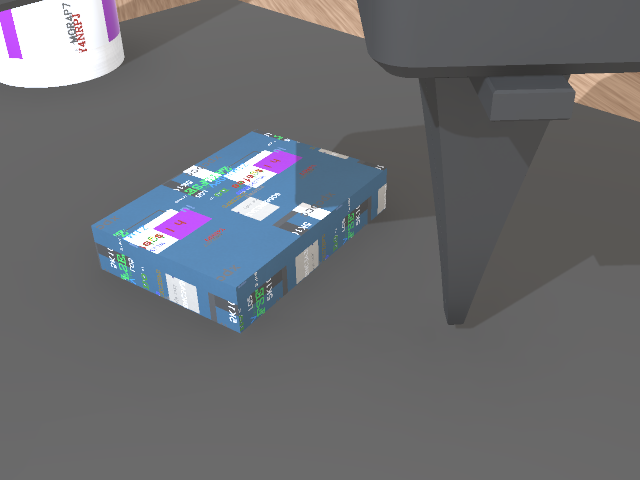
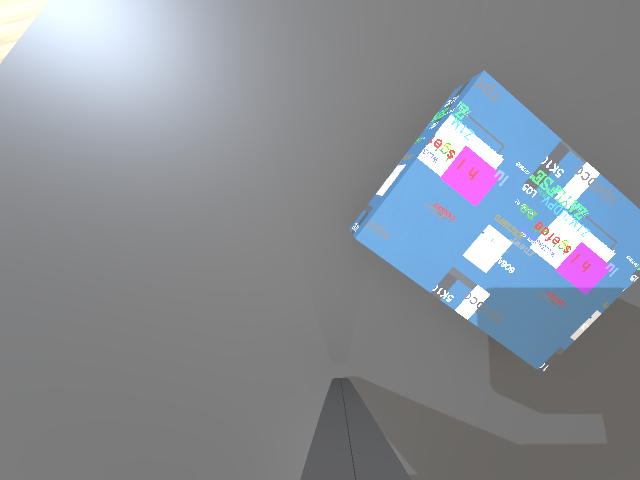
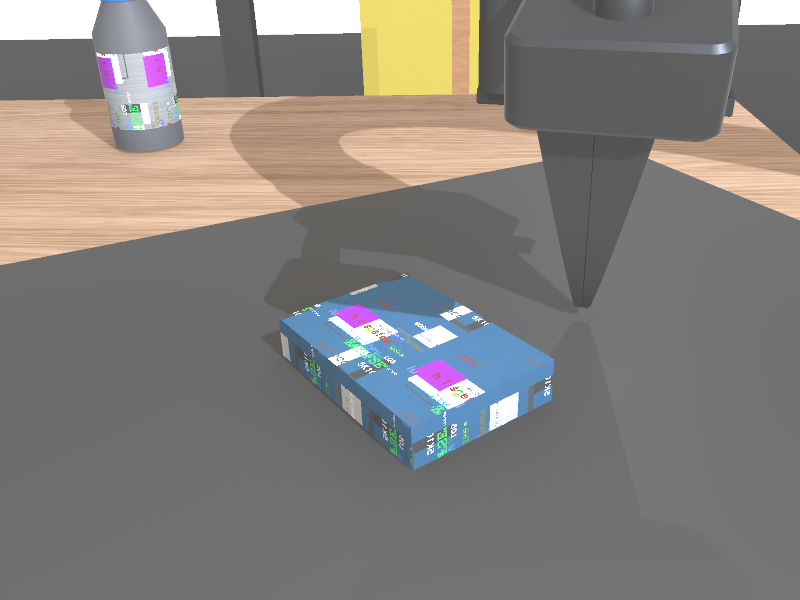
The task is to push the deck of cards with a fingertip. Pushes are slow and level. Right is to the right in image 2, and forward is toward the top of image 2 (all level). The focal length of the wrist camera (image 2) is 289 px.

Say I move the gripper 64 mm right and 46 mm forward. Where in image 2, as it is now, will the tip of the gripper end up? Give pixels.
(514, 271)

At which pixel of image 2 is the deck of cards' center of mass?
(500, 234)

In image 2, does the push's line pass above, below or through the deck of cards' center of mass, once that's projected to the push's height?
Below it

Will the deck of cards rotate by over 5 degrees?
Yes

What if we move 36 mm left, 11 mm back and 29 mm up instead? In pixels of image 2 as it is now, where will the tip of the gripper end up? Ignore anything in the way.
(231, 479)

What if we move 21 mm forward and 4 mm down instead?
(340, 329)

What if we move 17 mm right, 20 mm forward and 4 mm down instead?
(383, 330)
